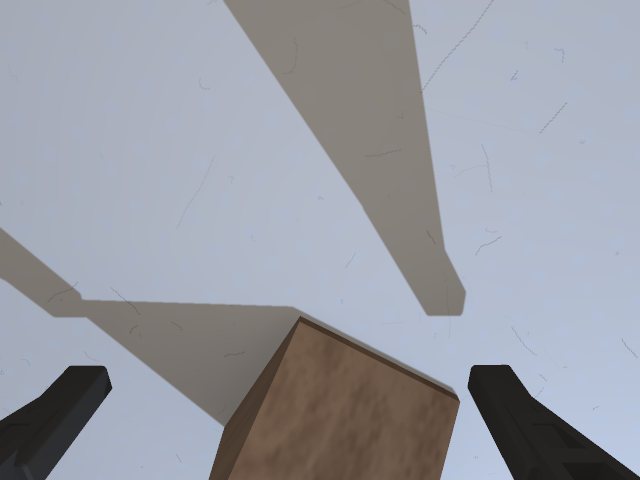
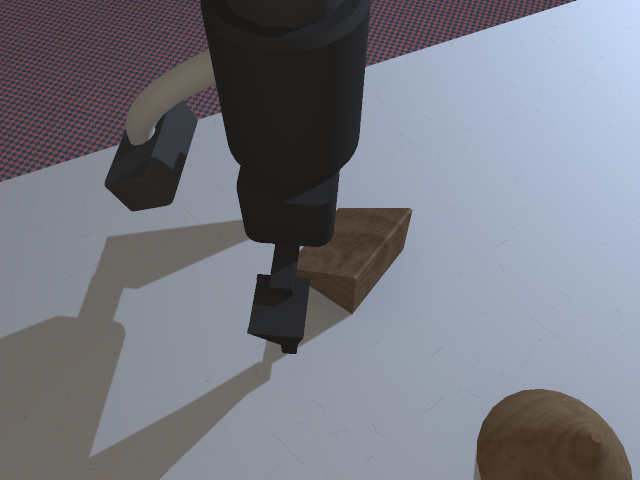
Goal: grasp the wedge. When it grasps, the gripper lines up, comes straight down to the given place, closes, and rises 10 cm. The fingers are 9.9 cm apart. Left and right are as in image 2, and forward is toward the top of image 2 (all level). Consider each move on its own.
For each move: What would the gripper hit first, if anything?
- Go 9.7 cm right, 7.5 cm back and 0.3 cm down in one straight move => The wedge
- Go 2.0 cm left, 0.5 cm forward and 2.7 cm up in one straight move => Nothing
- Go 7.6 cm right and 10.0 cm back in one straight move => The wedge
